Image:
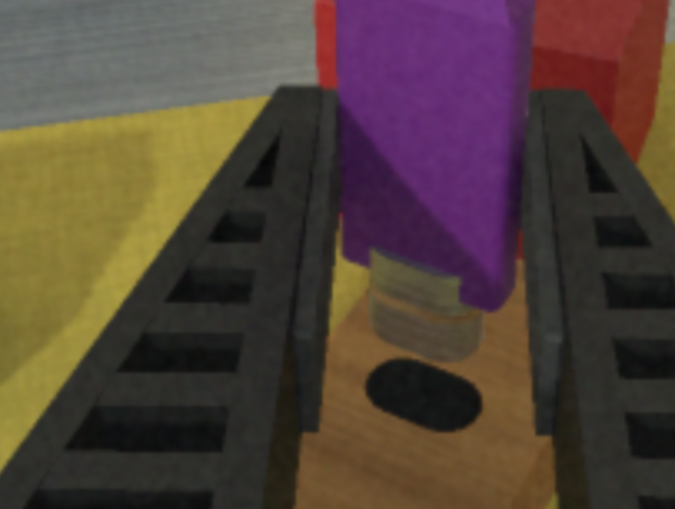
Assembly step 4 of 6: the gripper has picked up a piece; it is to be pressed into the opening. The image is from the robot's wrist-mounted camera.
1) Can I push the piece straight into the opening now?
Yes. It's lined up and straight, so guide it straight in.
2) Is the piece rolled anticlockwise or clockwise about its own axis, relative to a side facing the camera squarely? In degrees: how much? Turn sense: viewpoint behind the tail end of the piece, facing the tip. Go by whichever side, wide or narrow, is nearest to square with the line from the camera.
26° clockwise
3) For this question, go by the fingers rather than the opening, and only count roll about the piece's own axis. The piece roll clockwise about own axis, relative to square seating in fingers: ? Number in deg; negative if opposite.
27
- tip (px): (425, 330)
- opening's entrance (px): (423, 394)
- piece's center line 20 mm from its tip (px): (429, 165)
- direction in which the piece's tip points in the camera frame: [-0.02, 0.83, 0.56]
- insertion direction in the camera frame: [-0.02, 0.82, 0.57]
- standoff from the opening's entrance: 8.6 mm
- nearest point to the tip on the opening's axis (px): (424, 331)
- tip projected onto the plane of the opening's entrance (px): (424, 392)
